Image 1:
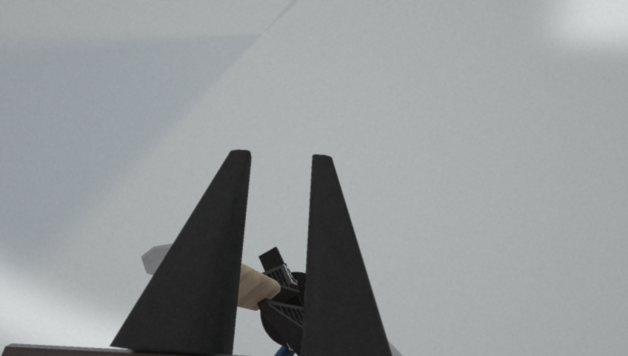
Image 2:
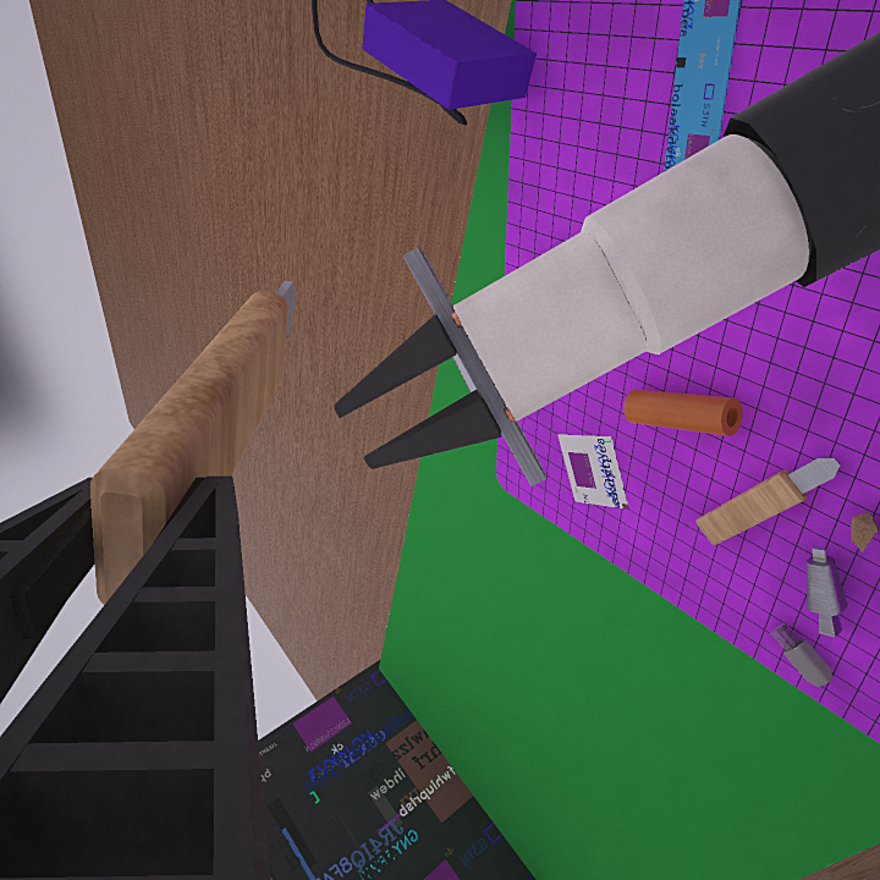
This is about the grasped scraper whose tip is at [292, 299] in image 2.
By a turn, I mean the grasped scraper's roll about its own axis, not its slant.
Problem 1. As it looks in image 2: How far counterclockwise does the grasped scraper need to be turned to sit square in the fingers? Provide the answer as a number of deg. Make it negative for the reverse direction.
10
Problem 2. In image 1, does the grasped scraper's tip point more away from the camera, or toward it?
toward
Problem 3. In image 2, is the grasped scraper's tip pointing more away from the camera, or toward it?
away
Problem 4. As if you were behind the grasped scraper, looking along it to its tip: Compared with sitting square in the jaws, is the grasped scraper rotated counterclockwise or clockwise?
clockwise
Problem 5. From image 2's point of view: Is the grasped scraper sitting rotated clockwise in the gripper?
yes
